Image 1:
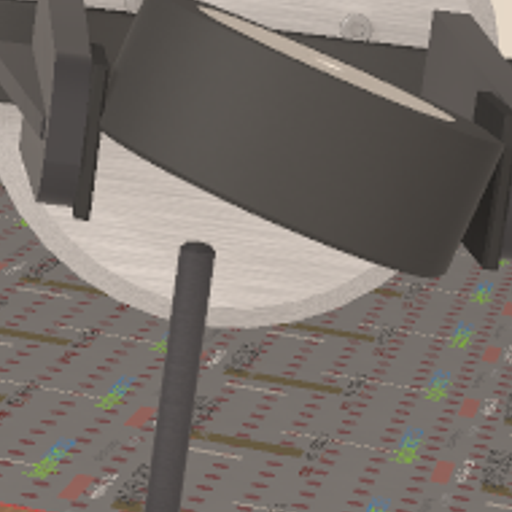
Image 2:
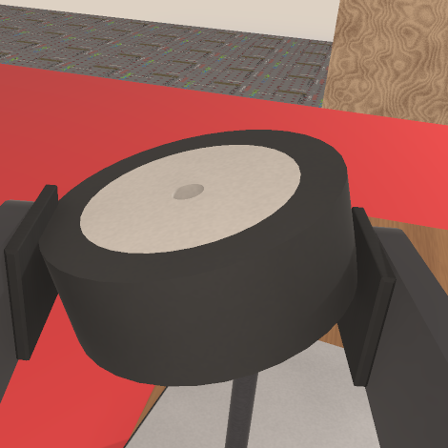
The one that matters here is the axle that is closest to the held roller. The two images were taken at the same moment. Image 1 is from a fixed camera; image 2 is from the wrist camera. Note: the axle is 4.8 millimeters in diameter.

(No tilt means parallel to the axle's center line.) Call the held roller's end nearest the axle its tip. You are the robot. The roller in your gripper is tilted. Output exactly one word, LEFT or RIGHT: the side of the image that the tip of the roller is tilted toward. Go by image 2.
RIGHT
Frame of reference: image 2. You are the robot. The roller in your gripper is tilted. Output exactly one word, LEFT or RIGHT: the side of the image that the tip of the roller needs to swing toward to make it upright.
LEFT
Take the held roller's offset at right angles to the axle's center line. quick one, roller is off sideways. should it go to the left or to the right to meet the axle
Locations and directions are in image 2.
to the right
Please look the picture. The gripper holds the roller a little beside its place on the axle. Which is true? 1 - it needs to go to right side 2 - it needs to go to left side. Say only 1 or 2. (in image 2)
1
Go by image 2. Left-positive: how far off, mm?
7.9 mm
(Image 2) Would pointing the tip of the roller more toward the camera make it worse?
No
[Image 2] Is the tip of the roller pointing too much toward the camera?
No
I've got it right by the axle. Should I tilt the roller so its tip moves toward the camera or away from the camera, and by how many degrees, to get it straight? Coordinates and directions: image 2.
Tip toward the camera, 2°
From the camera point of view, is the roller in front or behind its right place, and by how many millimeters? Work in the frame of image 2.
In front, 1.2 mm
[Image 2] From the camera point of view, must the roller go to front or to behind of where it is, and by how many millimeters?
To behind, 1.2 mm
